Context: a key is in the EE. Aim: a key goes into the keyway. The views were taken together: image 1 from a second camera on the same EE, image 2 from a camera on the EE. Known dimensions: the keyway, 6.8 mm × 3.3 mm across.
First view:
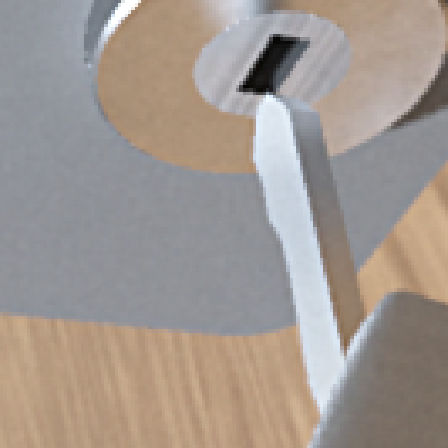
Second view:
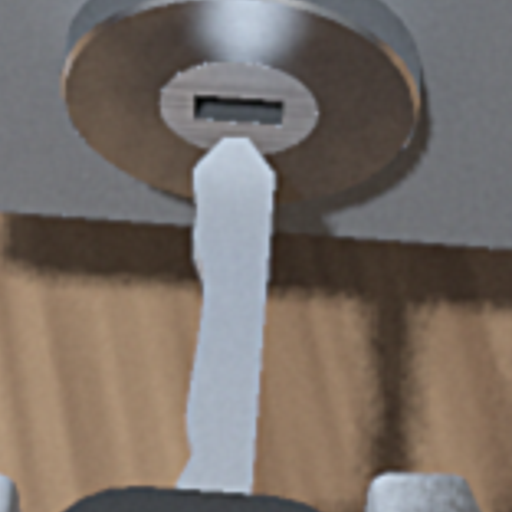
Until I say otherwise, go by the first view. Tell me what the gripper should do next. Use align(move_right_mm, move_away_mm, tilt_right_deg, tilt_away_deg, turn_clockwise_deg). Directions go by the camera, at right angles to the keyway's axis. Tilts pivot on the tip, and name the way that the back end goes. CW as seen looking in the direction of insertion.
align(0.3, 0.2, 0, 0, 0)
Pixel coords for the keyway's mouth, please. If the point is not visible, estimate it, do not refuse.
(273, 65)
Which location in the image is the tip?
(278, 103)
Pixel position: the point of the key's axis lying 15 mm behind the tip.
(315, 270)
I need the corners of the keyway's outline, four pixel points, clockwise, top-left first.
(272, 32), (312, 39), (274, 97), (235, 90)
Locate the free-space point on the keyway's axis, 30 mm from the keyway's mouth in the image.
(349, 409)
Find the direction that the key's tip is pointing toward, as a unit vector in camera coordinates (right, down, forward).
[-0.20, -0.86, 0.48]
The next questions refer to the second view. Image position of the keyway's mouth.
(238, 109)
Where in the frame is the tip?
(235, 147)
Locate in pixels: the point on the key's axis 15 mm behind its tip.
(221, 321)
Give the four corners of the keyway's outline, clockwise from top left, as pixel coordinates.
(194, 93), (284, 100), (282, 125), (193, 119)
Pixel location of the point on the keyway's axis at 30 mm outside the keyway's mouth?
(207, 464)
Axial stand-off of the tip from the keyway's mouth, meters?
0.0037 m
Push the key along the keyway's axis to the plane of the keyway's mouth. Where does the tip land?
(239, 106)
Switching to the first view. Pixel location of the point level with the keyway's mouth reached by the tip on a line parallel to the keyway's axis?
(269, 64)
